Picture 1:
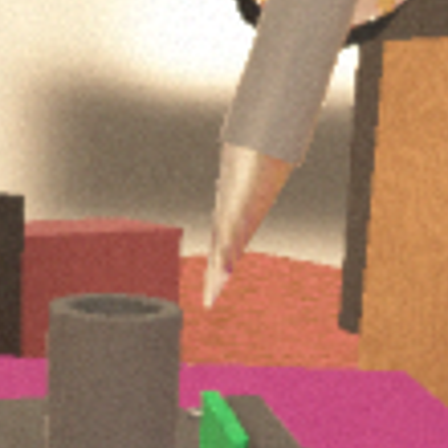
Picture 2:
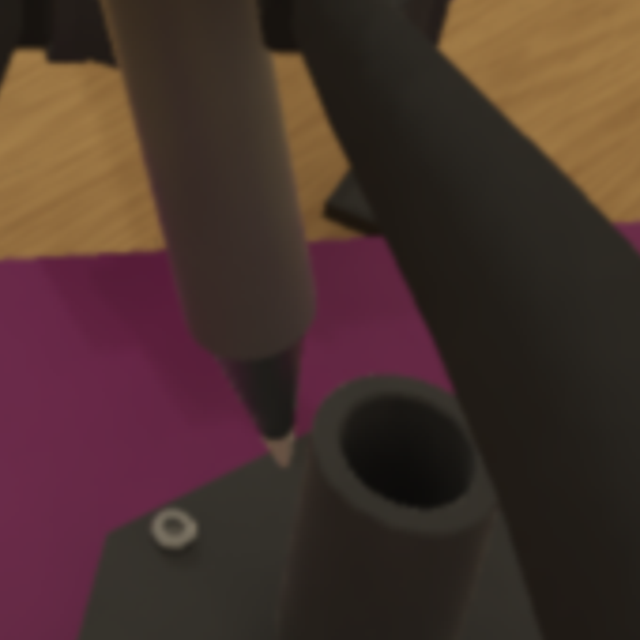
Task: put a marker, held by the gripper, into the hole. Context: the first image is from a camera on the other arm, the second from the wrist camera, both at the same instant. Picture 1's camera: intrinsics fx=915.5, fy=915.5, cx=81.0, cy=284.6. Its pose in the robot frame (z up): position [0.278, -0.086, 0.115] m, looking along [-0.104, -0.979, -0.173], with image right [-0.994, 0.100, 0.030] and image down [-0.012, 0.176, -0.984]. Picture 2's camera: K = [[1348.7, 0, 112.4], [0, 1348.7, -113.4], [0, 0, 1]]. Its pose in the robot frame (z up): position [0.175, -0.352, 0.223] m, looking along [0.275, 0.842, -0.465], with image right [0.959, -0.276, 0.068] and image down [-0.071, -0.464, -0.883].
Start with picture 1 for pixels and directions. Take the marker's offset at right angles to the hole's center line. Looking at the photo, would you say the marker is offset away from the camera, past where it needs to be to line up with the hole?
Yes
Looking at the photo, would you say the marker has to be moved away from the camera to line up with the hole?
No
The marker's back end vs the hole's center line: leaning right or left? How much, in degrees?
16 deg right
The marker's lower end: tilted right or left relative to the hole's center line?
Left
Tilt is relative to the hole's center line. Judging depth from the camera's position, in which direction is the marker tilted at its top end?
Away from the camera's position
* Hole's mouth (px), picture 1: (115, 305)
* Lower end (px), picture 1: (206, 306)
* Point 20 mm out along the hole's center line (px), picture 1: (119, 197)
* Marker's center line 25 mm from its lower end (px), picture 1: (251, 176)
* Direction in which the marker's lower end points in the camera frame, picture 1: [-0.30, 0.94, 0.15]
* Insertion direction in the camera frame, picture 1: [-0.03, 0.98, 0.17]
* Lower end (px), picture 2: (283, 460)
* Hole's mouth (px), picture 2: (408, 448)
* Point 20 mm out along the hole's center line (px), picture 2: (436, 334)
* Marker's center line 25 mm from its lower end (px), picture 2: (254, 328)
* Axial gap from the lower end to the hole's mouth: 0.4 mm
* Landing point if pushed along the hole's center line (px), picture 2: (283, 462)
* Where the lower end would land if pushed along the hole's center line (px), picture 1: (206, 308)
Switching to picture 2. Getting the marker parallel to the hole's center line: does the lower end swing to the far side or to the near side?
Near side
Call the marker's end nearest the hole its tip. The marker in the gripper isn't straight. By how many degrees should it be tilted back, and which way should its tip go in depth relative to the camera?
9°, tip toward the camera
